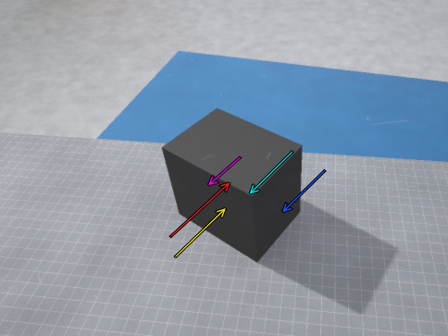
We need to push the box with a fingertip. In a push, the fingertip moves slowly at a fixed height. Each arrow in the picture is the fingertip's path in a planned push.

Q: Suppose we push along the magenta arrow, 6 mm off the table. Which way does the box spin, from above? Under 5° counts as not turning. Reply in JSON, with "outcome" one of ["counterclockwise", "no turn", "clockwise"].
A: {"outcome": "counterclockwise"}
